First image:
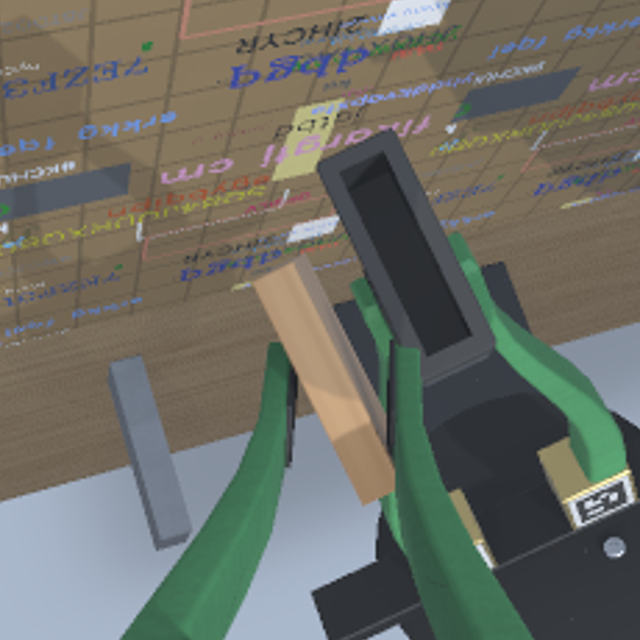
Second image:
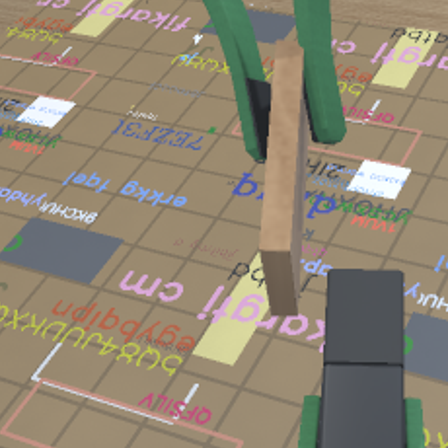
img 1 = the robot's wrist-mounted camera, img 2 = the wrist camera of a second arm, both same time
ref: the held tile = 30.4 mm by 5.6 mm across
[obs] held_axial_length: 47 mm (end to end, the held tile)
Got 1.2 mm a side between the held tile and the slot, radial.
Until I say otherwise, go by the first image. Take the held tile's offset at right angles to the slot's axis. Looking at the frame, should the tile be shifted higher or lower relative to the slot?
Higher
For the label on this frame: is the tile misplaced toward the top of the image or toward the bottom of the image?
Bottom
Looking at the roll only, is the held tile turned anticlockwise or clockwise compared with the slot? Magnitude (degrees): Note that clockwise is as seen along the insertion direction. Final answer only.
1 degree anticlockwise
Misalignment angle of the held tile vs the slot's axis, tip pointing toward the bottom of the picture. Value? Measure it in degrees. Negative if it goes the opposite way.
-8
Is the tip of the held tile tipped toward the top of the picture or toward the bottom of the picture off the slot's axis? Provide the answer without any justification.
up
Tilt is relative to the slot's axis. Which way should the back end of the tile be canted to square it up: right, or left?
It should be canted left.
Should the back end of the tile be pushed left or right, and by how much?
Left, 4°
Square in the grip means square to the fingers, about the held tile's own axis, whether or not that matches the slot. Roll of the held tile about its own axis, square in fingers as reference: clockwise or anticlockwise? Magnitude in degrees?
29 degrees anticlockwise
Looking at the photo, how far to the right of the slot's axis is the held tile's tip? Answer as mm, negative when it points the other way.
-11.3
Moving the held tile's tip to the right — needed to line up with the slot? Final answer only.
yes
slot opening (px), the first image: [405, 252]
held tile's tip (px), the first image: [332, 347]
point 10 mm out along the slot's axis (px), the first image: [402, 244]
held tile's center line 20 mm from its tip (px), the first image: [330, 361]
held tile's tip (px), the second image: [279, 286]
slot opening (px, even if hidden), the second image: [364, 323]
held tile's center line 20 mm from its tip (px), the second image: [286, 197]
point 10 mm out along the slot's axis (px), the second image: [365, 282]
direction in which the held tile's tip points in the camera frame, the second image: [-0.04, 0.93, -0.37]
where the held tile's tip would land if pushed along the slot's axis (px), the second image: [278, 297]
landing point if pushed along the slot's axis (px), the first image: [333, 348]
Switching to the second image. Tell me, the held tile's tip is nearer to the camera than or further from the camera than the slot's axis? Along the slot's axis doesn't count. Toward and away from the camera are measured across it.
nearer
